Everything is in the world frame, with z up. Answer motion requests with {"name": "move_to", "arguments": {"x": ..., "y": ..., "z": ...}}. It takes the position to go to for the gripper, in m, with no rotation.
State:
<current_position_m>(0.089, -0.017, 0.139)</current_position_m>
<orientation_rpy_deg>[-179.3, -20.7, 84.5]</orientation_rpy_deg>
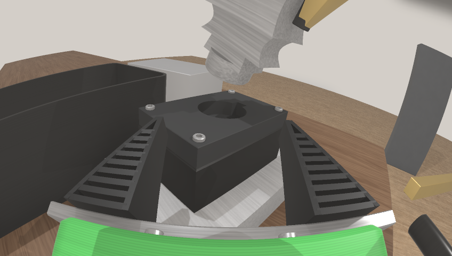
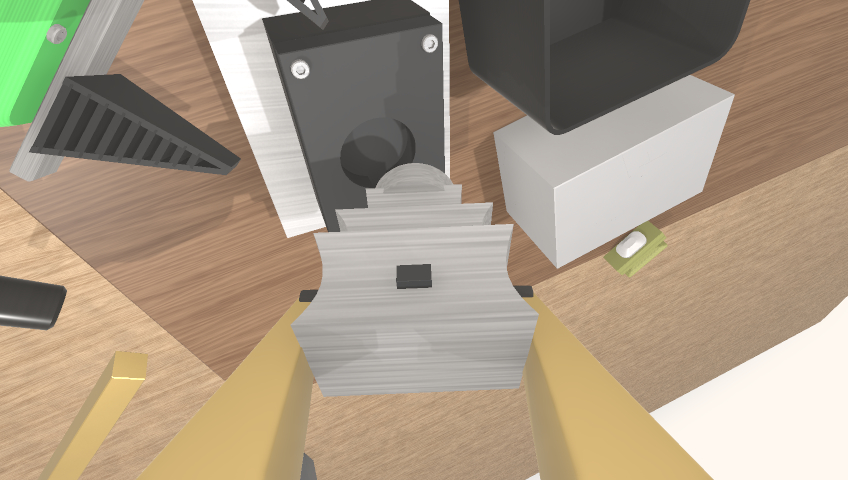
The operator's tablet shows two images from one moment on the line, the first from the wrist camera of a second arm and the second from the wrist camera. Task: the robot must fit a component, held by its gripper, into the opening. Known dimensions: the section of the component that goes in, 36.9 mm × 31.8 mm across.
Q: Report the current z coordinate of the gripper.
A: 0.139
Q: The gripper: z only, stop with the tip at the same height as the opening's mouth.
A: {"name": "move_to", "arguments": {"x": 0.089, "y": -0.017, "z": 0.116}}
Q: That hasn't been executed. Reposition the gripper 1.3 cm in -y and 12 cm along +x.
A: {"name": "move_to", "arguments": {"x": 0.209, "y": -0.030, "z": 0.139}}
